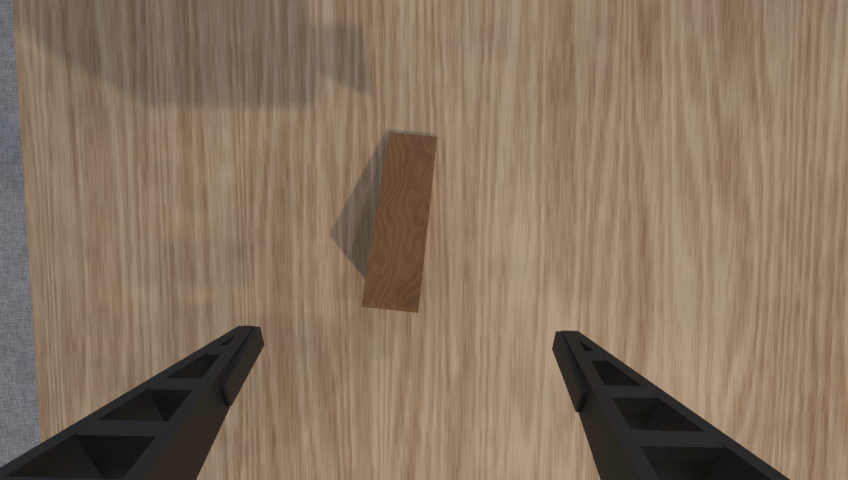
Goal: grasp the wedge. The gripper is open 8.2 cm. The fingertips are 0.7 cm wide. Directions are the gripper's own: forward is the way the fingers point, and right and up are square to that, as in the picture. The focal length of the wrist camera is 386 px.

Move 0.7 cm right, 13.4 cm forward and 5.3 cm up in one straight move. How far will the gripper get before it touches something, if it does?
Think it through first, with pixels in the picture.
Path of the gripper's tip: (407, 337) to (432, 81)
Height above the table: 13.1 cm to 3.2 cm
Nothing is in the way.
Answer: All the way

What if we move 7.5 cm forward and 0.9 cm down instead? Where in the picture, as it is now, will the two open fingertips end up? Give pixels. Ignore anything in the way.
(329, 237) and (505, 239)

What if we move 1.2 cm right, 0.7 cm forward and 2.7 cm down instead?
(323, 382) and (570, 387)

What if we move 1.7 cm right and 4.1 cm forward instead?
(350, 260) and (569, 263)

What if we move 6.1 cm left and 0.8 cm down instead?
(62, 352) and (338, 356)

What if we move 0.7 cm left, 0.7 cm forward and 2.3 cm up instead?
(231, 251) and (534, 255)

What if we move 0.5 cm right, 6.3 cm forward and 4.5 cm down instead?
(341, 315) and (511, 317)

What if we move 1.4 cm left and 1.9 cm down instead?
(231, 382) and (498, 386)
